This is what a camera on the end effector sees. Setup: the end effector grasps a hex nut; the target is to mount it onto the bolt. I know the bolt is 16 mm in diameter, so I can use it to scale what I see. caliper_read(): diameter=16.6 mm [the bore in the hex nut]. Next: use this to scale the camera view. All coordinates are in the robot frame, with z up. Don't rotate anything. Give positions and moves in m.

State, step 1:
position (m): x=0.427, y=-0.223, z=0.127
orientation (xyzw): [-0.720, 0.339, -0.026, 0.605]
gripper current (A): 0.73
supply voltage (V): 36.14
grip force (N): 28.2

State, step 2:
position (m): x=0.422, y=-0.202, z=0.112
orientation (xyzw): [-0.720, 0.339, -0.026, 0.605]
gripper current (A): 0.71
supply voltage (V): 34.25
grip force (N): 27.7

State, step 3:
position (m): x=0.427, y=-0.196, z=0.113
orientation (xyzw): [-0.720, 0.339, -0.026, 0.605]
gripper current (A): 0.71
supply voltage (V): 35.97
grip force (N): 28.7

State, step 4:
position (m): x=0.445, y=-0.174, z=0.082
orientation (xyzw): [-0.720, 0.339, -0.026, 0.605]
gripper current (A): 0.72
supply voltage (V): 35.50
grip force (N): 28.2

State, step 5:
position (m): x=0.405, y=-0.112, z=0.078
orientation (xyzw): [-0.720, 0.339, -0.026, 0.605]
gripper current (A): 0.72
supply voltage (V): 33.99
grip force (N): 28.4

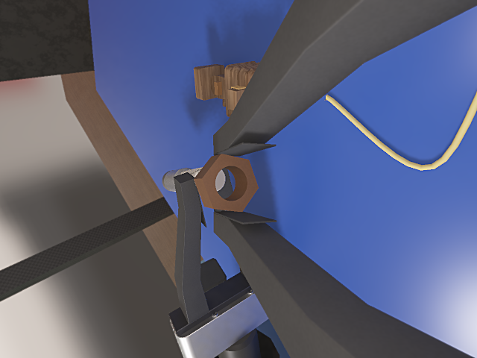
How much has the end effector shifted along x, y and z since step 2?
x=-0.017, y=0.090, z=-0.034
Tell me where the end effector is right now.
x=0.405, y=-0.112, z=0.078
